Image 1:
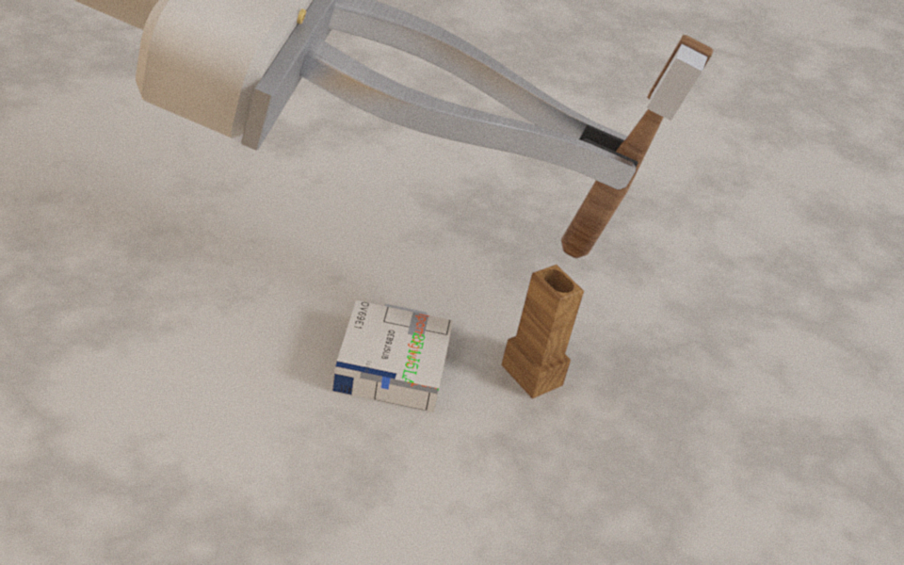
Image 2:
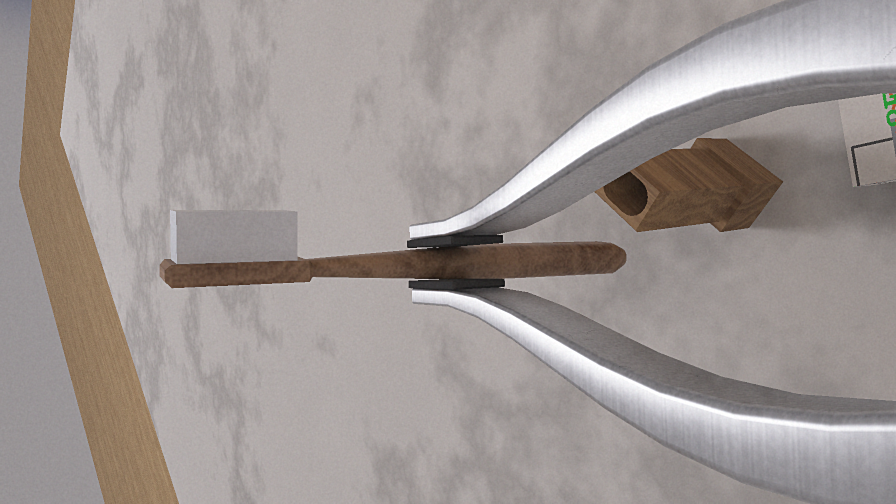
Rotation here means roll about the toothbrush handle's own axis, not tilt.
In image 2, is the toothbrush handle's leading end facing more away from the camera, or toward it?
away
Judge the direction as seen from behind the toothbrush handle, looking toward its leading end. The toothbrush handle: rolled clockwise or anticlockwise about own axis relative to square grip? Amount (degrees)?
clockwise, 6°
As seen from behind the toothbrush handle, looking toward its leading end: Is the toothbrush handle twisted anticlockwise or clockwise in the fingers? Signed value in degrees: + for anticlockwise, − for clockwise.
-6
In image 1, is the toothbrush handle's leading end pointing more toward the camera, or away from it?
away
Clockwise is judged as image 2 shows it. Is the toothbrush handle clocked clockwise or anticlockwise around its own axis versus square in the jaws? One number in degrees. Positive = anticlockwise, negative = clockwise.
-6
